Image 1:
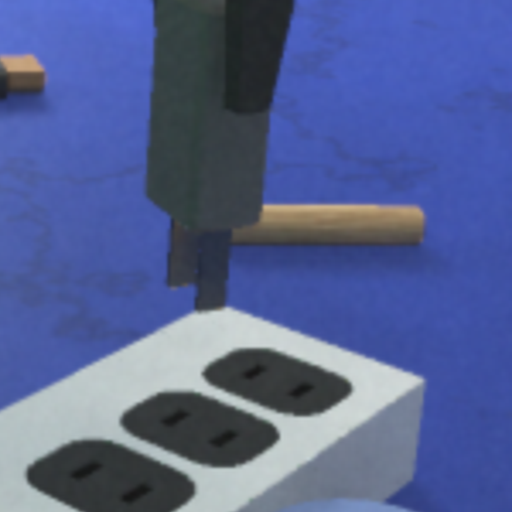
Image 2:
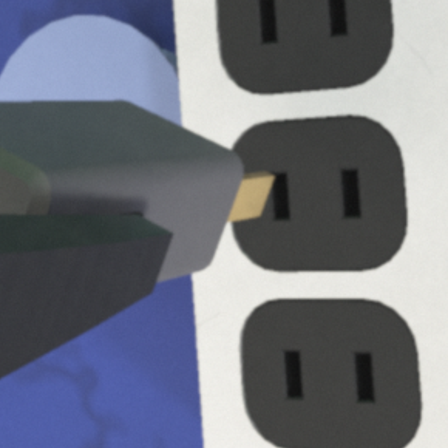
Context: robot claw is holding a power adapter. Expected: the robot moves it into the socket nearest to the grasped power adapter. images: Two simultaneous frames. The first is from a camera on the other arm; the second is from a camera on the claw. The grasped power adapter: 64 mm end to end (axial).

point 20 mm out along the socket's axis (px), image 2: (262, 203)
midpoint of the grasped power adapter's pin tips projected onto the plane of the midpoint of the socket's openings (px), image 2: (312, 165)
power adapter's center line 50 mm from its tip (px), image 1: (212, 62)
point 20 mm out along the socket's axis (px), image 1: (206, 341)
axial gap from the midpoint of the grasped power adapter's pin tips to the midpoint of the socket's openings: 31.5 mm
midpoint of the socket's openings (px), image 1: (199, 427)
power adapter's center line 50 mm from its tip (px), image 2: (23, 201)
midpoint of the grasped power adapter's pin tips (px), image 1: (195, 298)
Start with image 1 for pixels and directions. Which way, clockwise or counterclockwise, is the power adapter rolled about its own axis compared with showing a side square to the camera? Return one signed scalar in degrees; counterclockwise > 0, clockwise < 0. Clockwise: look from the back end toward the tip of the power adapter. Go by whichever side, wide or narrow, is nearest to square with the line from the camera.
30
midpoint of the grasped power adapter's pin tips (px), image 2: (227, 175)
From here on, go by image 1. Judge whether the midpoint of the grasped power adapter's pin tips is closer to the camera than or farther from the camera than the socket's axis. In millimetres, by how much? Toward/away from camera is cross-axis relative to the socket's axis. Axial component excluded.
closer, 4.0 mm
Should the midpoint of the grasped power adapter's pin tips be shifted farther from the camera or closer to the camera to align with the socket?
farther
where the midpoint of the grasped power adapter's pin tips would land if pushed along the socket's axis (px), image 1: (184, 435)
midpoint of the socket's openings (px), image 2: (313, 194)
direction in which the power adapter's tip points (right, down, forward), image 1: [-0.05, 0.95, 0.32]
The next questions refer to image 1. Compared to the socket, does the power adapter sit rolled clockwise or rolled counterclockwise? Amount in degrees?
clockwise, 26°
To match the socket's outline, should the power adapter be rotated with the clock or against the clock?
against
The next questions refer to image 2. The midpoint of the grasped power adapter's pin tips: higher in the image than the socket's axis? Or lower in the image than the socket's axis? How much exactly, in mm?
higher, 4.9 mm
